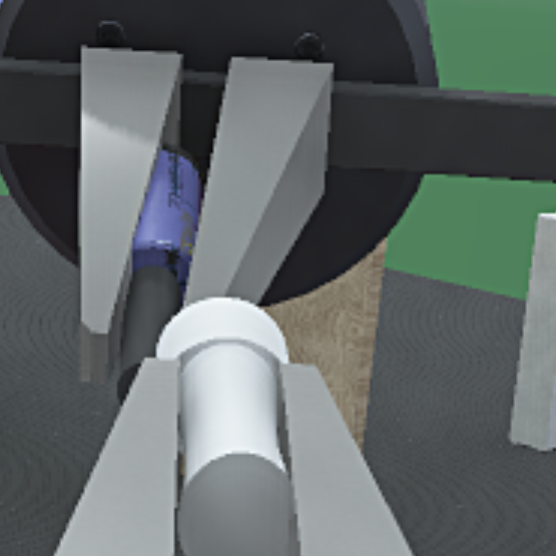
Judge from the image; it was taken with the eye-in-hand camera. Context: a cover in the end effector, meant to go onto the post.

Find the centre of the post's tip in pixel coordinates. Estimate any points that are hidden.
(147, 390)
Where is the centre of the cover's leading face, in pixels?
(221, 358)
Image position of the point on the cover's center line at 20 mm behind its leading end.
(229, 435)
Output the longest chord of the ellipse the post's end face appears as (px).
62
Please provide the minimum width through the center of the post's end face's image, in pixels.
55
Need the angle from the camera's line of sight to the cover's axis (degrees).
22
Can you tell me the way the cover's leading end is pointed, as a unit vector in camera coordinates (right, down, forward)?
[-0.03, -0.28, 0.96]
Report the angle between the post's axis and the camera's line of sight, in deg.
28
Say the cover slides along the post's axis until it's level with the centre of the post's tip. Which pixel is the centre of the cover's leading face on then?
(220, 321)
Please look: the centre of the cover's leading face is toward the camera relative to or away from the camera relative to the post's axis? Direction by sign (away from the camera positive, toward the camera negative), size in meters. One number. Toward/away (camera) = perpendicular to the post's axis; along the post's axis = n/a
-0.0090
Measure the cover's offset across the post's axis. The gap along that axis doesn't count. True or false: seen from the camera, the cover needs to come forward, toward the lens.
False
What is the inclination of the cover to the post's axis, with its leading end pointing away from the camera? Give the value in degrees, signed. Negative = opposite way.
5
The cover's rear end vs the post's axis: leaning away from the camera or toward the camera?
Toward
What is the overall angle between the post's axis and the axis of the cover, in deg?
5
